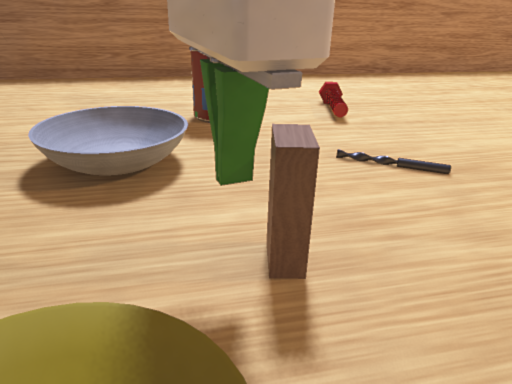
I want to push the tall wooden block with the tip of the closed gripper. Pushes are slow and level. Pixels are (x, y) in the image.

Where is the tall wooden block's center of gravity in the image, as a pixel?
[289, 202]

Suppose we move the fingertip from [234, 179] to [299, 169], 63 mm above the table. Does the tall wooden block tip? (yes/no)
yes
